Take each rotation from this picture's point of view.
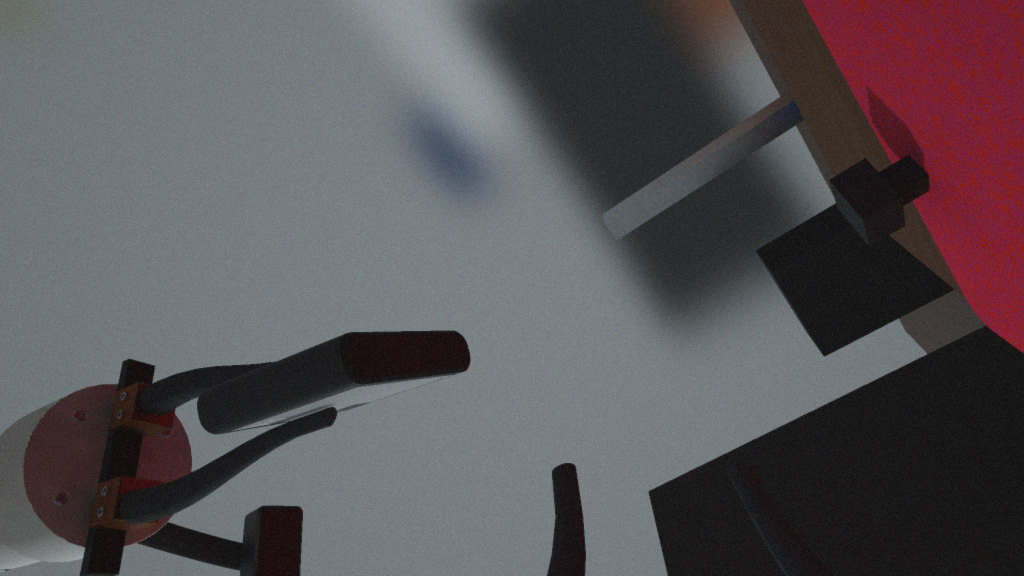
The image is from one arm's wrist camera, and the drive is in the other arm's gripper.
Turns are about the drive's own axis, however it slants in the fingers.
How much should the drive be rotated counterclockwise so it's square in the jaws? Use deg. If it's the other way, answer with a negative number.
-19
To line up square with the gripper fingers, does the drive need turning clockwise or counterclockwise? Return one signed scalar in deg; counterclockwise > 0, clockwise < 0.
-19
